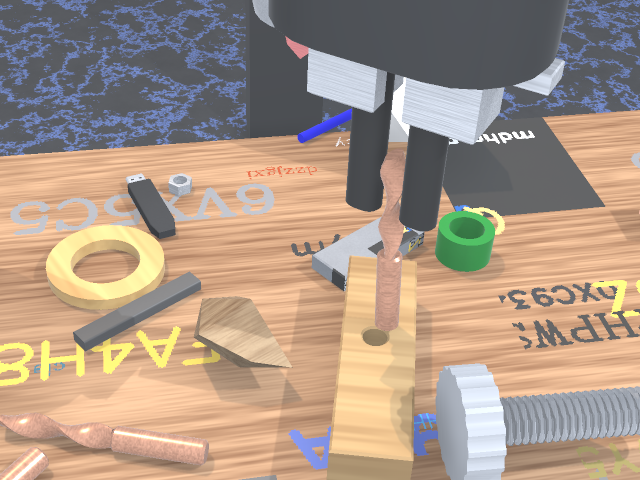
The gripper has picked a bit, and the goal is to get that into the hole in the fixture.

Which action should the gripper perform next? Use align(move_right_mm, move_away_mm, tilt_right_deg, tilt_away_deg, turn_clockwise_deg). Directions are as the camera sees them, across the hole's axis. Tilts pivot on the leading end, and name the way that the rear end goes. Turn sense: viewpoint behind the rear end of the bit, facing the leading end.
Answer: align(-3.6, -4.6, 3, -2, 0)

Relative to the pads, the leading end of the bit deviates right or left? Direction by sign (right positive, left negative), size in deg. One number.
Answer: 3

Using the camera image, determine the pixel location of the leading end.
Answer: (386, 324)

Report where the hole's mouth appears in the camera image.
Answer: (375, 335)

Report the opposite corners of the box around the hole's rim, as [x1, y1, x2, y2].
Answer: [362, 327, 387, 344]

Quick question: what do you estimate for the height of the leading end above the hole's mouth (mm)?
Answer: 1.7 mm

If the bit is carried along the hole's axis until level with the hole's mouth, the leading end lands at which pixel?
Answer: (386, 328)

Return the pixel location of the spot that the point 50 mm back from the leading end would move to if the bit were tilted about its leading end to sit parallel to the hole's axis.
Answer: (399, 211)
